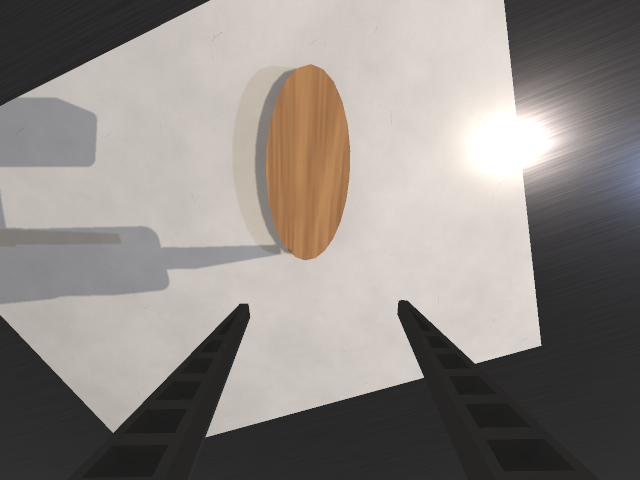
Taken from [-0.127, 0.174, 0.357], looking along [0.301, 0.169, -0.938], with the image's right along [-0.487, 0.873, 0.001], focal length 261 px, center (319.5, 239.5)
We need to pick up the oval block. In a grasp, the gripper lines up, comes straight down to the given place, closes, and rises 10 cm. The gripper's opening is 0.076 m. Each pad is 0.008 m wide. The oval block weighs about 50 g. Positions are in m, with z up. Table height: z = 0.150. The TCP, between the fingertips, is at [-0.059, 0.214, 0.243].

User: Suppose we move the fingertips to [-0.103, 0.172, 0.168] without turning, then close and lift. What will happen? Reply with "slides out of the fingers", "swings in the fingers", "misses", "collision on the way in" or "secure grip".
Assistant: misses

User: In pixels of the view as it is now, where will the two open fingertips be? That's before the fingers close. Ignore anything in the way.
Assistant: [247, 175] and [355, 172]
